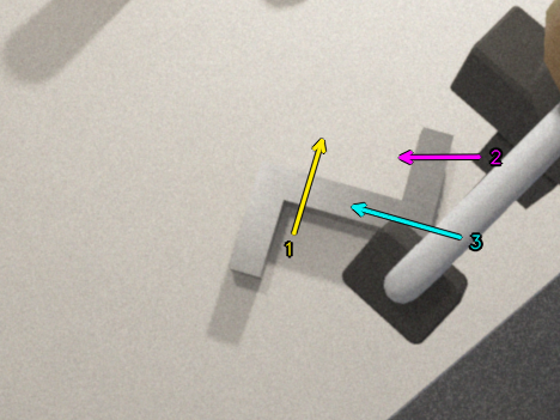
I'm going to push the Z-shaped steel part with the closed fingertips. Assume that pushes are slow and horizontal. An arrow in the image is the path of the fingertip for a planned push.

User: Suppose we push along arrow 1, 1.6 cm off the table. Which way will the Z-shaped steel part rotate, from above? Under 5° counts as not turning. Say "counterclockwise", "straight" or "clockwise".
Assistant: clockwise
